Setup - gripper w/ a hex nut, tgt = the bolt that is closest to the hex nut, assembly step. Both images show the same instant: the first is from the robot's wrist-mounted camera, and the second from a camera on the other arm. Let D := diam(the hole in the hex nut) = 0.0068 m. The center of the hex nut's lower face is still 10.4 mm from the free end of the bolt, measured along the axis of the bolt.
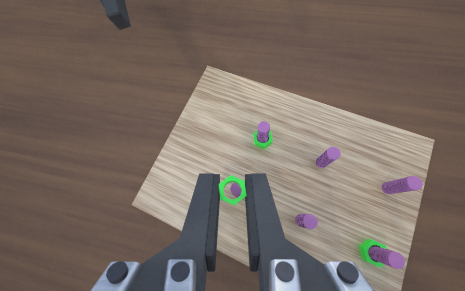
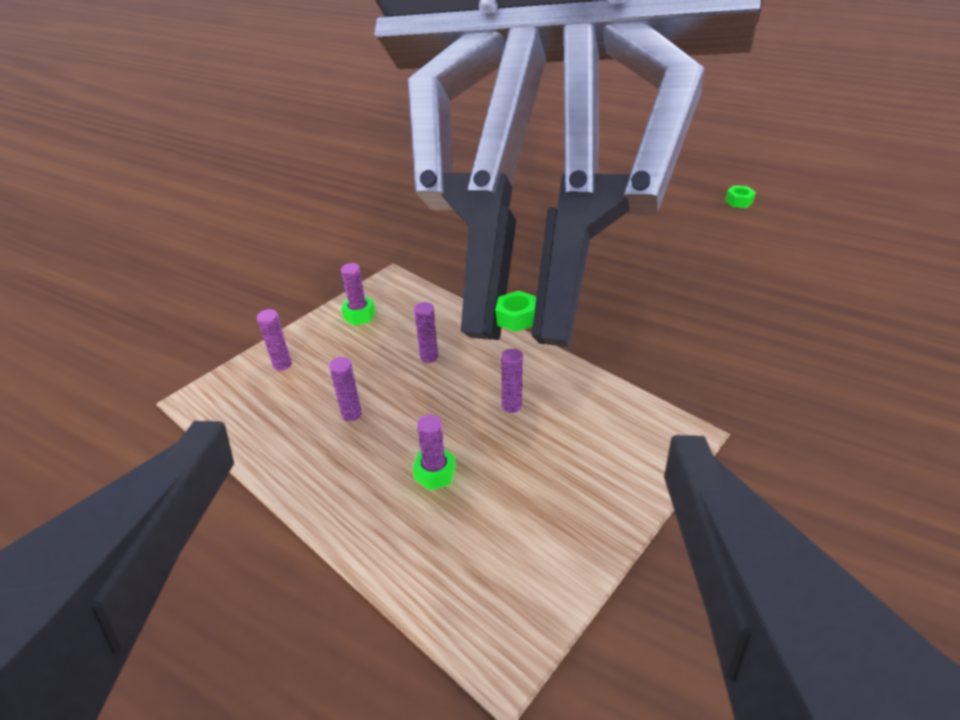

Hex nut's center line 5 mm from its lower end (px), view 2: (516, 303)
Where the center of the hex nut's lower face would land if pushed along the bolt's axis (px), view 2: (517, 350)
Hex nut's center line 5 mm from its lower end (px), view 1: (232, 189)
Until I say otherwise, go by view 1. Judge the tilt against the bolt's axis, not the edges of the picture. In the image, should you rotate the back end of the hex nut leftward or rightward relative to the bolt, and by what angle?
Leftward, 6°
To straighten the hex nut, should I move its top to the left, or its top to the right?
Top to the left
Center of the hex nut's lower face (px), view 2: (517, 319)
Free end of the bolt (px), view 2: (512, 354)
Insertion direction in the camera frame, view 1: [0.10, 0.30, 0.95]
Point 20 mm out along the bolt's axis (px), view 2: (513, 293)
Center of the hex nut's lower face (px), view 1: (232, 191)
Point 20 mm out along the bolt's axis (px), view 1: (232, 182)
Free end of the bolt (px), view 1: (236, 188)
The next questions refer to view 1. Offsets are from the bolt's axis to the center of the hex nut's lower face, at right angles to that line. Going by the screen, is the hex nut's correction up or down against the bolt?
The correction is up on the screen.
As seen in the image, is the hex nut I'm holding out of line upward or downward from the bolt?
downward
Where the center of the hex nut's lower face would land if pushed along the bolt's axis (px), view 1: (234, 193)
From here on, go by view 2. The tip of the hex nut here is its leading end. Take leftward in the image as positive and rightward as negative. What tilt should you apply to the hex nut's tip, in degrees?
6°
